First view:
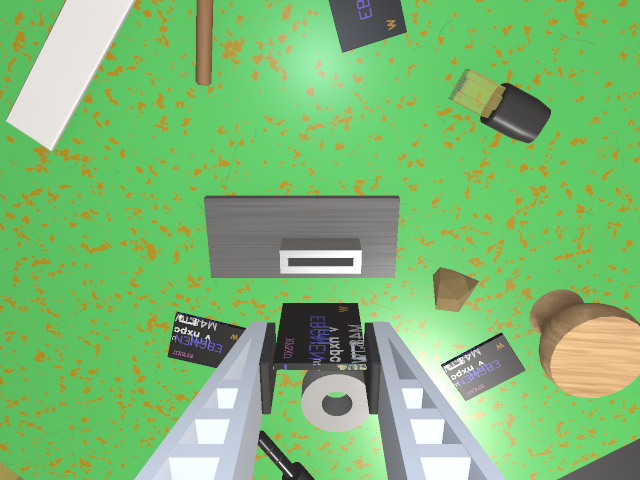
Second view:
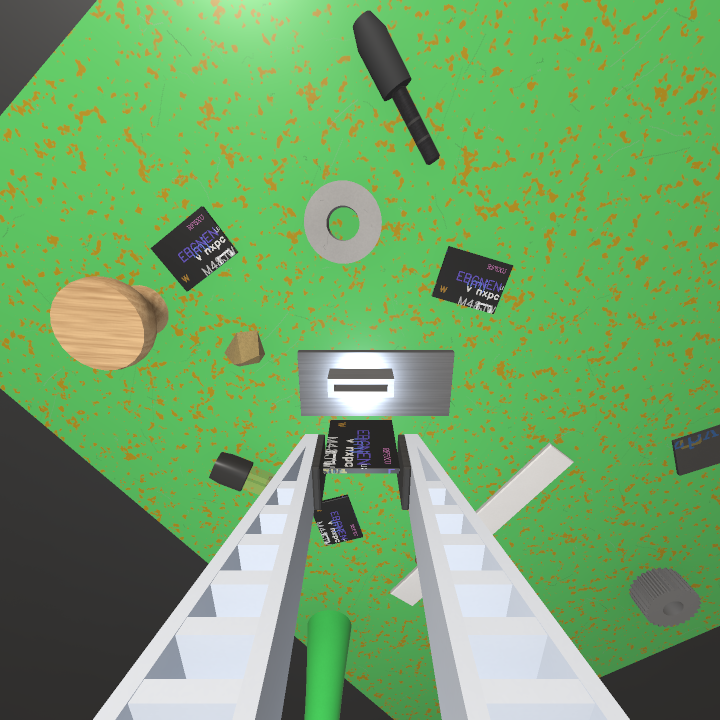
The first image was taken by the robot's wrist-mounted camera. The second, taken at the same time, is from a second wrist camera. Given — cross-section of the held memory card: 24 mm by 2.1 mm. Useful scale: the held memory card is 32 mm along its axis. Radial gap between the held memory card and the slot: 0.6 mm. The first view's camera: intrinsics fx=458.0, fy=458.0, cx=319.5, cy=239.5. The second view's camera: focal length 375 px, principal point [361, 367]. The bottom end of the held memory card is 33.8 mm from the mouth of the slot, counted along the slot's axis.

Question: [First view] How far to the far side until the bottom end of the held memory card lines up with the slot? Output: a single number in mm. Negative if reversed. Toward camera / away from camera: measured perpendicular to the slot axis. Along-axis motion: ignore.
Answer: 0
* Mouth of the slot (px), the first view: [320, 262]
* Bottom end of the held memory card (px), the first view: [320, 305]
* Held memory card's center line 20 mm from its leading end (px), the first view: [320, 340]
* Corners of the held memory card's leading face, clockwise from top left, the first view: [282, 302], [357, 302], [357, 308], [283, 308]
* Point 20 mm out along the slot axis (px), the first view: [320, 285]
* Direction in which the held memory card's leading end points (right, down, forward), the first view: [0.00, -0.36, 0.93]
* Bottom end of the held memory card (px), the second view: [361, 421]
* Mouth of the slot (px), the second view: [360, 388]
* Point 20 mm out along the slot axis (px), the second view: [360, 406]
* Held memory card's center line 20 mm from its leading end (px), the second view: [361, 450]
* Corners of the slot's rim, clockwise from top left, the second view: [334, 385], [387, 385], [387, 391], [334, 391]
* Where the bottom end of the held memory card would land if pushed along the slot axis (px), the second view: [361, 387]
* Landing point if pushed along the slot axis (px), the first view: [320, 262]
